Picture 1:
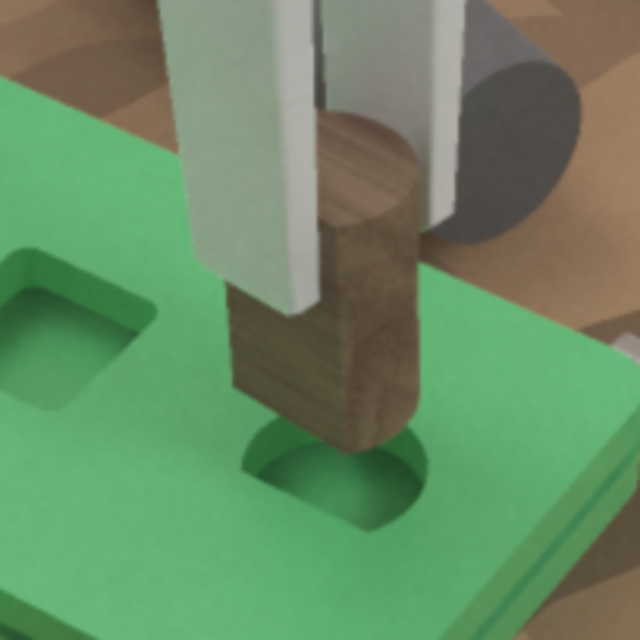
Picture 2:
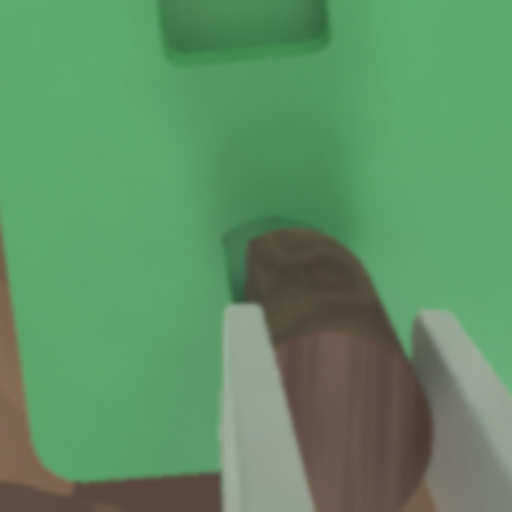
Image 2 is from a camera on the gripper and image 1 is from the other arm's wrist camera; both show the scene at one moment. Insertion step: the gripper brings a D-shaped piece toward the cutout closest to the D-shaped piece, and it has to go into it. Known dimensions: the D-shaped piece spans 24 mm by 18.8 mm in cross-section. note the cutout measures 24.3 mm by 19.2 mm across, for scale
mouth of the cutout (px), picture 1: (334, 468)
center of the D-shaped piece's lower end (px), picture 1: (325, 395)
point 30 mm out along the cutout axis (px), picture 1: (325, 285)
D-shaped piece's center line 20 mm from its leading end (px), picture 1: (319, 259)
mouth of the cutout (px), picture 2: (277, 294)
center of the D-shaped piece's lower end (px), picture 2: (292, 311)
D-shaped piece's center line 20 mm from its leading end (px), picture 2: (313, 381)
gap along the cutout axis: 9.8 mm
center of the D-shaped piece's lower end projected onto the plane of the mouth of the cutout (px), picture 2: (289, 278)
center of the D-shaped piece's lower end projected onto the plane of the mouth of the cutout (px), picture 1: (328, 452)
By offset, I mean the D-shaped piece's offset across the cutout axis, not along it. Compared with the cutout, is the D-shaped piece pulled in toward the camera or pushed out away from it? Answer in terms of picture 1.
Pushed out
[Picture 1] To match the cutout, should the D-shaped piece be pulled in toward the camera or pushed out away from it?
Pulled in
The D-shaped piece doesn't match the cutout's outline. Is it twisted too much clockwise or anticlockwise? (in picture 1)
clockwise
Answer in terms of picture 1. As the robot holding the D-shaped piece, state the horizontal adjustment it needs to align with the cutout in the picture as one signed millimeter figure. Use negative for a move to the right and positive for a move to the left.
-0.7 mm
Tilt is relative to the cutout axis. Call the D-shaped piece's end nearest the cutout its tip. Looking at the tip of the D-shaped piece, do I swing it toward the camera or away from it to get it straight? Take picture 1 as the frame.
Away
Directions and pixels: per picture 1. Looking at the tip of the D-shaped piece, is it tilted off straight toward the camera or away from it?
Toward
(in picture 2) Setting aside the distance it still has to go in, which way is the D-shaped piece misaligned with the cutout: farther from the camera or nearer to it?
Nearer
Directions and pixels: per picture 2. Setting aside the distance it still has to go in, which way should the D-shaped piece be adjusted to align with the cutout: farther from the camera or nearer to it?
Farther
